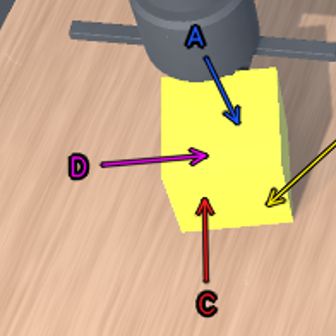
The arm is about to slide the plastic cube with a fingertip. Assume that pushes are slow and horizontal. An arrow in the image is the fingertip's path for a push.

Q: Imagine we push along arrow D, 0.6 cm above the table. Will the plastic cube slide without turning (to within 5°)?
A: No.

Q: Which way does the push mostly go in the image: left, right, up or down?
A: right

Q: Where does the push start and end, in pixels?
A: From (102, 164) to (205, 155)
